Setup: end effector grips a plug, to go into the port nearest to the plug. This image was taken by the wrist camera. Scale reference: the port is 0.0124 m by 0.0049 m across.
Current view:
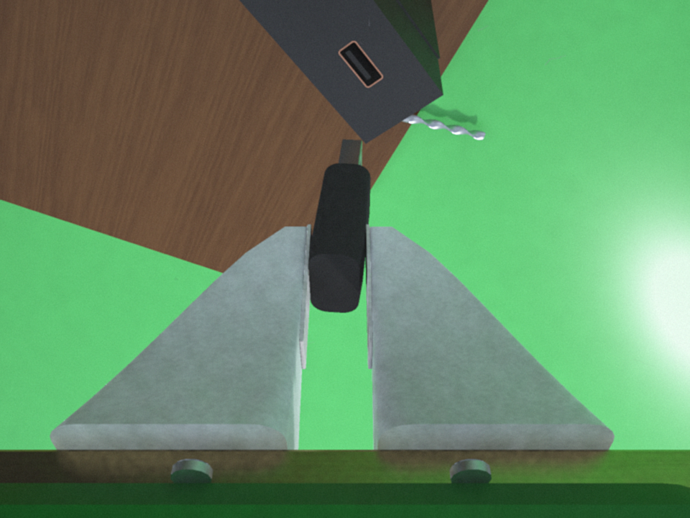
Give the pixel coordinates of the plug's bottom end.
x=352, y=161

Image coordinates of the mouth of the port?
x=361, y=64

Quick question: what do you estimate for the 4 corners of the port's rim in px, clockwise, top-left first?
x=339, y=52, x=354, y=41, x=382, y=77, x=367, y=87

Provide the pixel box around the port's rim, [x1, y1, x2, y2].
[339, 41, 382, 87]

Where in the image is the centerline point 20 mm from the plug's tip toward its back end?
x=344, y=215

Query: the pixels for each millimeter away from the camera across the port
3.6

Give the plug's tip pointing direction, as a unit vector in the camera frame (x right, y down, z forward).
[0.08, -0.67, 0.74]

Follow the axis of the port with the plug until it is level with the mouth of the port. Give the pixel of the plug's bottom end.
x=355, y=85

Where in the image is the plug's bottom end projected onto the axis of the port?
x=358, y=139

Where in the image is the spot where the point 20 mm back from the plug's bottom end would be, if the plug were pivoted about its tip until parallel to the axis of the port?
x=349, y=218

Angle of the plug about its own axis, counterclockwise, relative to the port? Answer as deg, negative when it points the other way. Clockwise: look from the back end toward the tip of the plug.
-38

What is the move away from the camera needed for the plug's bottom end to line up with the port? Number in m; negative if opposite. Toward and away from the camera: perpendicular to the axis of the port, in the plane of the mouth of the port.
-0.0061

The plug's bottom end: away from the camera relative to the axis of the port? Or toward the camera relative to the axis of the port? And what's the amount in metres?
0.0061 m away

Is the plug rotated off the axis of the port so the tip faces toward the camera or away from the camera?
Away

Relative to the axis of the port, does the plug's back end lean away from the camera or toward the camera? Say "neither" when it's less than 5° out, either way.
neither

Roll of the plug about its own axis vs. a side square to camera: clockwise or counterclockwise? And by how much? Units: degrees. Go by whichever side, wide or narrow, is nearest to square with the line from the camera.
7° counterclockwise

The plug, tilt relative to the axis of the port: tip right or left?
Right
